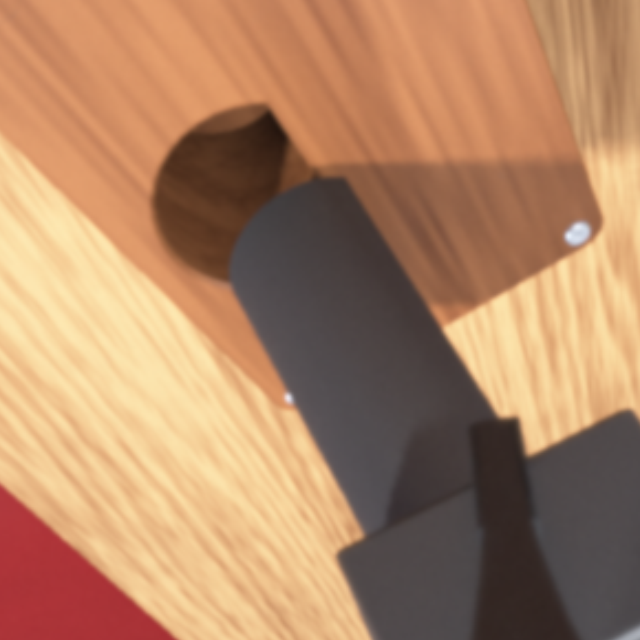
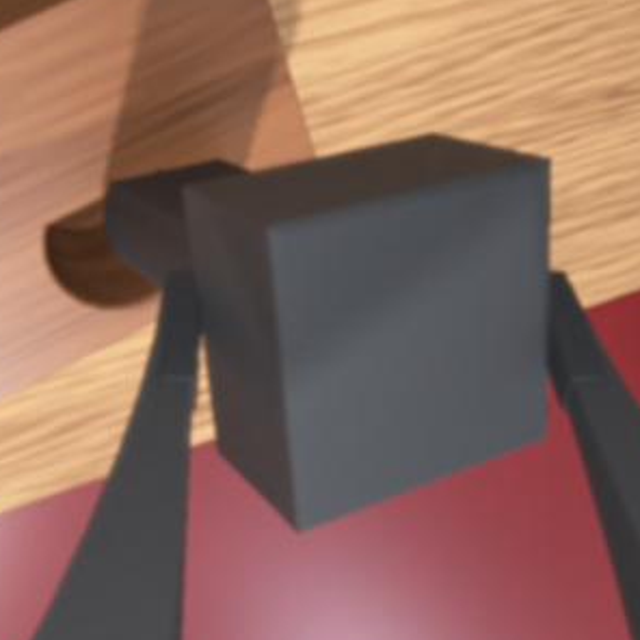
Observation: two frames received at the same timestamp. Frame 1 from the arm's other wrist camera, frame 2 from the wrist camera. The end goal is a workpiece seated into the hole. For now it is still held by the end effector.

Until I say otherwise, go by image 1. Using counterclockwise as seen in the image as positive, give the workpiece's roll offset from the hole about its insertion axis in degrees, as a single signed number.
-17
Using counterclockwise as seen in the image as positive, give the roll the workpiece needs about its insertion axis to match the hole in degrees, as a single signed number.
17
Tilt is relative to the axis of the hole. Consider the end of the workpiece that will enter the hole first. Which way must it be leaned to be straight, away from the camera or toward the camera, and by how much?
Away from the camera, 6°
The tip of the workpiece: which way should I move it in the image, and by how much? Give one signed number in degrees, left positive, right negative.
-9°
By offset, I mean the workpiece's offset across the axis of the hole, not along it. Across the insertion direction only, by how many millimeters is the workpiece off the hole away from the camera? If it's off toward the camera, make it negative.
+10.8 mm
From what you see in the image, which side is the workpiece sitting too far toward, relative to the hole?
The right
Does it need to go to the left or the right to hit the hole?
left
